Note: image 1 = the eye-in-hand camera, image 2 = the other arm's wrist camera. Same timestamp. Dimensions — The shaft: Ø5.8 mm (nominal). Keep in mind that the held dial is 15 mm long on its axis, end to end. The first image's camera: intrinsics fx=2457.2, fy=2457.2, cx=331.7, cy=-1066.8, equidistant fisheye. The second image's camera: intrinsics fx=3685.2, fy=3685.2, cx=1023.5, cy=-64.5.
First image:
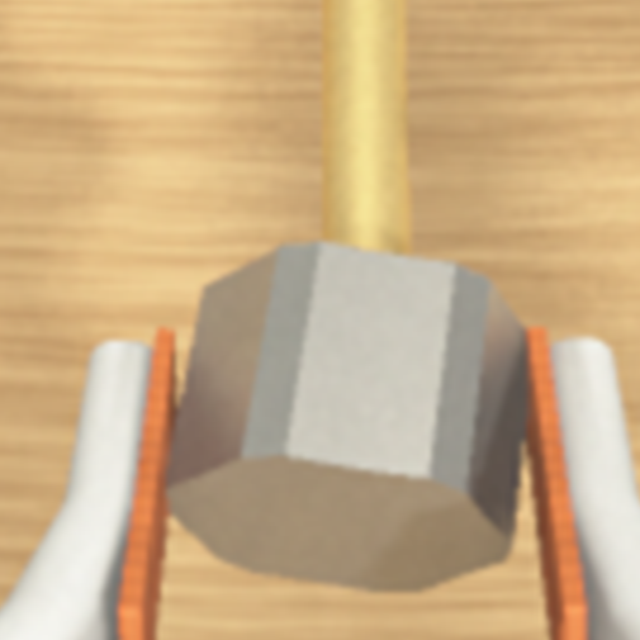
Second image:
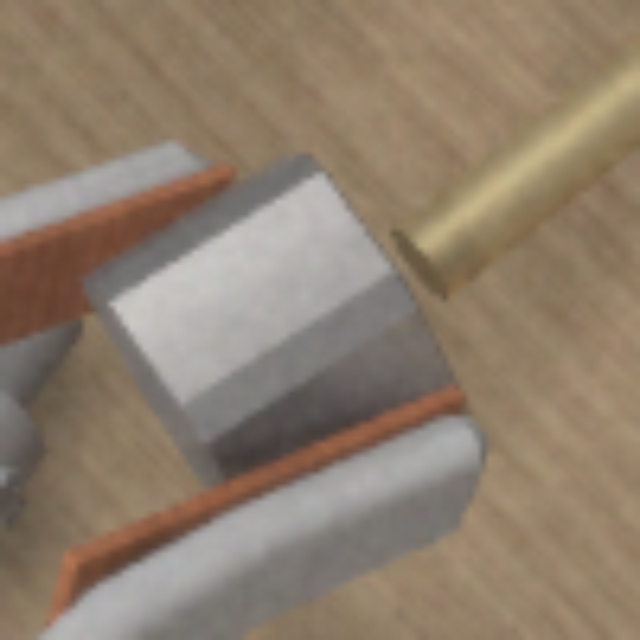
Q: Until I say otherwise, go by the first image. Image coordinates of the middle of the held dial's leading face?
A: [367, 320]

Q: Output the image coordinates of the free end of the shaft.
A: [366, 290]

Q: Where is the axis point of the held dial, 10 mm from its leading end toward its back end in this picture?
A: [346, 455]

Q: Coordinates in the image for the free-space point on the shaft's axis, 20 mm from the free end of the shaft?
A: [368, 562]

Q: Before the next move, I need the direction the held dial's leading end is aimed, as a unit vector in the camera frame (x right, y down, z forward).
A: [0.13, -0.49, 0.86]

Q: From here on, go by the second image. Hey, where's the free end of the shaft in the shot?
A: [420, 264]

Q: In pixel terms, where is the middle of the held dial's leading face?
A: [378, 283]

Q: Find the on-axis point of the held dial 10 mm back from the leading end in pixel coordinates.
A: [242, 369]

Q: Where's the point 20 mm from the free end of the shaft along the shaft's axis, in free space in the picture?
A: [169, 462]

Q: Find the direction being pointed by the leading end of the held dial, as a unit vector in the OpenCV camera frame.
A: [0.80, -0.51, 0.33]

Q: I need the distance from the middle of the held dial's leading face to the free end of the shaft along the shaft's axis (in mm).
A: 3.1

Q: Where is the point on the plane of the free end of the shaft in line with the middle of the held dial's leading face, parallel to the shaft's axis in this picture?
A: [416, 253]

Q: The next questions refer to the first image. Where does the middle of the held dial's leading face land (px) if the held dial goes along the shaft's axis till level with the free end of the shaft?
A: [366, 279]

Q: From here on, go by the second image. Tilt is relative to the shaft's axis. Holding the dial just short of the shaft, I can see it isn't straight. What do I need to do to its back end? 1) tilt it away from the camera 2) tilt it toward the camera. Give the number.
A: 2

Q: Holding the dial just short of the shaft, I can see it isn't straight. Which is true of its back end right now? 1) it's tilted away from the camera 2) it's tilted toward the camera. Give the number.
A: 1

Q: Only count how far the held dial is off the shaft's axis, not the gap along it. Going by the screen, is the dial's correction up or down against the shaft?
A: The correction is down on the screen.

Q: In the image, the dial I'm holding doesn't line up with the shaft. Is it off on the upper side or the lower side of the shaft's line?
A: upper

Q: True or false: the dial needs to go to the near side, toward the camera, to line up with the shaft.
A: False

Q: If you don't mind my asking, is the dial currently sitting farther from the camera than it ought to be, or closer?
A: closer
